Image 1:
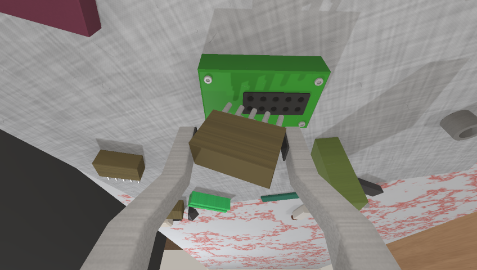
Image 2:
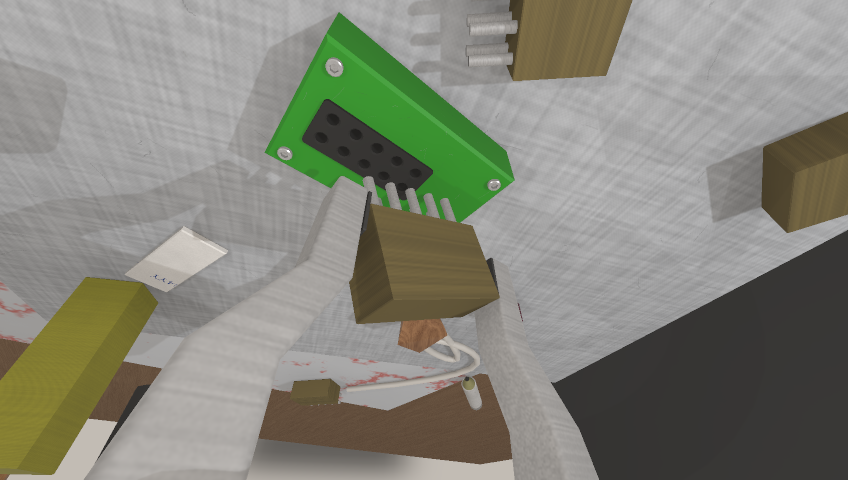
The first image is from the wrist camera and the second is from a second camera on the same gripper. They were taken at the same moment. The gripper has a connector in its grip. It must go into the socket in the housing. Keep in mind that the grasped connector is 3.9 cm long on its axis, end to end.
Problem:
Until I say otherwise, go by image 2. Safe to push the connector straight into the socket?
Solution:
Not yet. Tilt the connector's tail end 17° left and 11° closer to the camera, pivoting on its leading end. Move the connector 12.3 mm left and 6.7 mm closer to the camera. Then slide it straight in.
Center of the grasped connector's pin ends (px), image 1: [254, 115]
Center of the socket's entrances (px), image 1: [274, 104]
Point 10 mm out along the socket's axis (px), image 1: [277, 115]
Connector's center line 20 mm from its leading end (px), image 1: [243, 138]
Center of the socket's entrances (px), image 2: [370, 157]
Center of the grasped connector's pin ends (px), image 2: [402, 198]
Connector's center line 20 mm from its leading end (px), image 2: [417, 250]
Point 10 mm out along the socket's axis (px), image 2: [366, 175]
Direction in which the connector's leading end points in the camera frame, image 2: [-0.26, -0.86, 0.44]
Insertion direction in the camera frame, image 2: [0.00, -0.75, 0.66]
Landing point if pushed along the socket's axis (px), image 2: [404, 178]
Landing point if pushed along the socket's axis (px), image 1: [253, 104]
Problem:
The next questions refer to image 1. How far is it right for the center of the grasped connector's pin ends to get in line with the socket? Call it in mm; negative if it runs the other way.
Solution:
13.7
